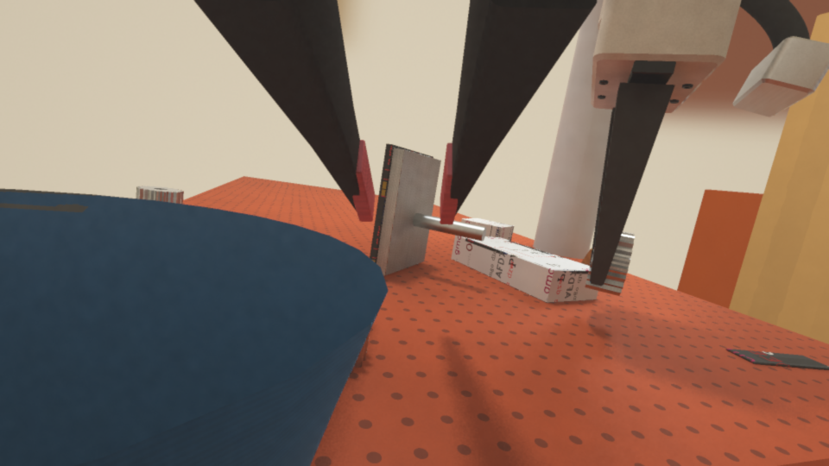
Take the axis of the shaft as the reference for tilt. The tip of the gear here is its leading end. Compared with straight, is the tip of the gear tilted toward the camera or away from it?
The tip is tilted 2° away from the camera.
